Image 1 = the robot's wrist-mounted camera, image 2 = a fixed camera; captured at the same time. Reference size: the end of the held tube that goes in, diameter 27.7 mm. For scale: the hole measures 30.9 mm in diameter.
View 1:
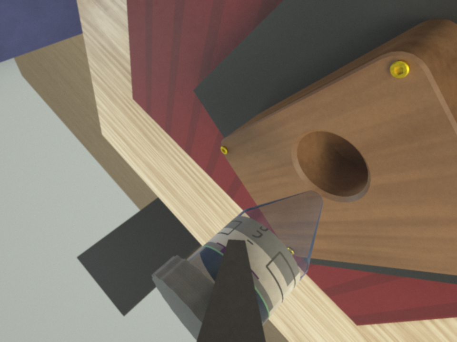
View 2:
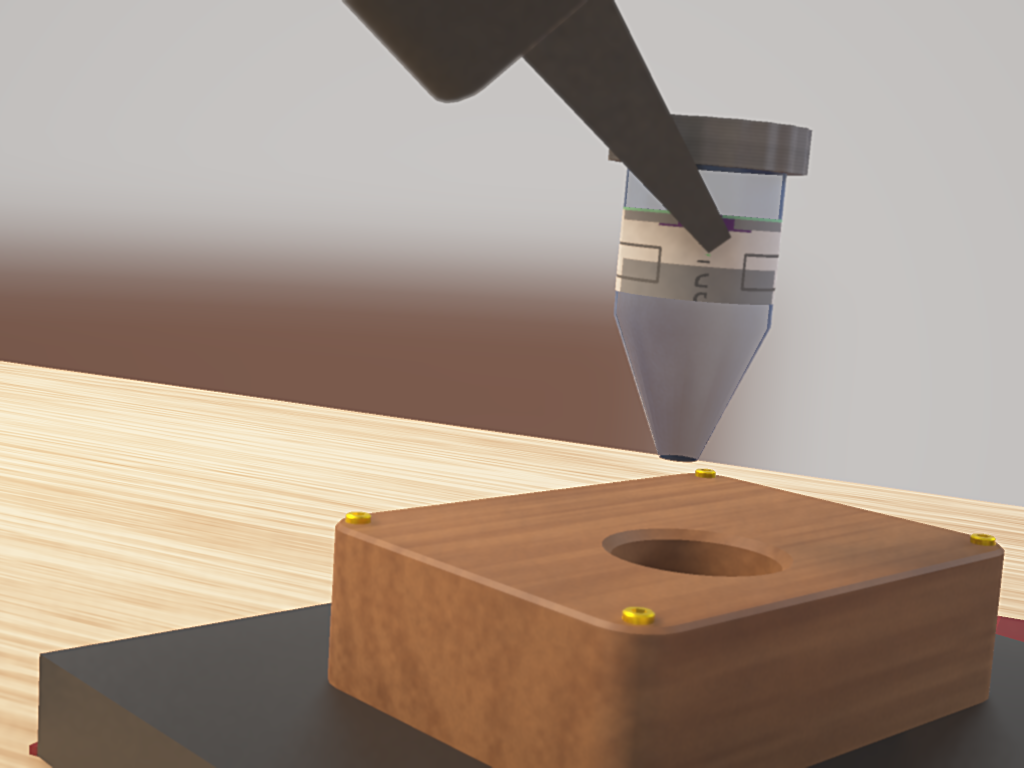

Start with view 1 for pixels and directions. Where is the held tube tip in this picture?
(314, 198)
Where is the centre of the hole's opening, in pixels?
(327, 167)
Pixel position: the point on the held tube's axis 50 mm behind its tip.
(216, 299)
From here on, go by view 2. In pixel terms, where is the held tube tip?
(678, 458)
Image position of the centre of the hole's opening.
(696, 551)
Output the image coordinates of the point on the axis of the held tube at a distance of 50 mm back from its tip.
(705, 177)
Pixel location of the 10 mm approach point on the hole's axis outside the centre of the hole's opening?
(701, 496)
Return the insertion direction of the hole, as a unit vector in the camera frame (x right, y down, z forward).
[-0.06, 0.99, 0.13]
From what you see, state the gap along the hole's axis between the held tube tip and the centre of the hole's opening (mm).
16.6 mm
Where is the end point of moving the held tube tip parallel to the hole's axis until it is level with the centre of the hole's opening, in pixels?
(670, 549)
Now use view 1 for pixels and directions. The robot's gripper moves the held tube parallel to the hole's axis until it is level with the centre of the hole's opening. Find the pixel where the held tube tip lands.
(338, 173)
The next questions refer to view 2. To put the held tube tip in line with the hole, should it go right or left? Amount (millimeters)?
right, 4.6 mm
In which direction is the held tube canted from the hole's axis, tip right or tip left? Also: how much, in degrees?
left, 1 degree
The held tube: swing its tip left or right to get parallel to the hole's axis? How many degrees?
right, 1 degree
